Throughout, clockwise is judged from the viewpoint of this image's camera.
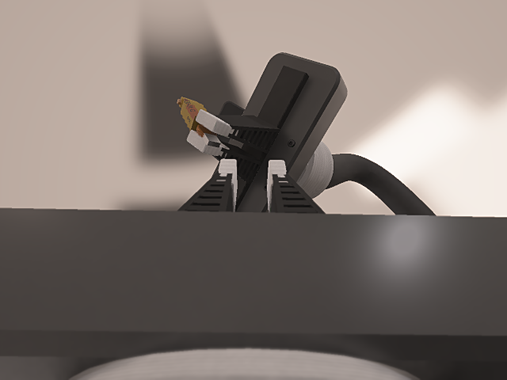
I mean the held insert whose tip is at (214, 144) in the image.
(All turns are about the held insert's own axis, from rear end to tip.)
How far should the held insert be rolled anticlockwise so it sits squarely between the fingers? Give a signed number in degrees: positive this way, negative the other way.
-10

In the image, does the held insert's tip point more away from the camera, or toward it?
Toward
